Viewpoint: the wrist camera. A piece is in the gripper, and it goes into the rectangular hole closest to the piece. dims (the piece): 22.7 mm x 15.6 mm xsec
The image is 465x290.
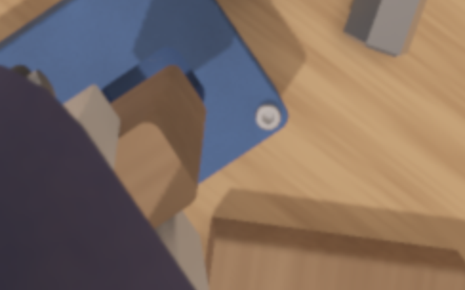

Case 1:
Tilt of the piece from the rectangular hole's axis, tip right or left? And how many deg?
right, 5°
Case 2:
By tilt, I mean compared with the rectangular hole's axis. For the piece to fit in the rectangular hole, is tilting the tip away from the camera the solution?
No
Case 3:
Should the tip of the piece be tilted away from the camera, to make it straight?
No
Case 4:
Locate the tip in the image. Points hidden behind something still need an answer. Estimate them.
[154, 112]
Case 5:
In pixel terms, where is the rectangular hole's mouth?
[151, 96]
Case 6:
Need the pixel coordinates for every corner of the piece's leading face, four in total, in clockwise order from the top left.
[99, 111], [175, 60], [210, 114], [134, 165]
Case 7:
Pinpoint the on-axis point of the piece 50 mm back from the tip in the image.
[134, 162]
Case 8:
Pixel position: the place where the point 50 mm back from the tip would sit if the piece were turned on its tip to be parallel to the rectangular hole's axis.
[156, 192]
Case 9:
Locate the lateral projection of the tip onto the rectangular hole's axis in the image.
[152, 119]
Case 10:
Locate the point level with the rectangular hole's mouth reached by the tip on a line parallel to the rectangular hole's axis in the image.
[154, 90]
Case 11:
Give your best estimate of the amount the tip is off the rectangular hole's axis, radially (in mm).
1.8 mm
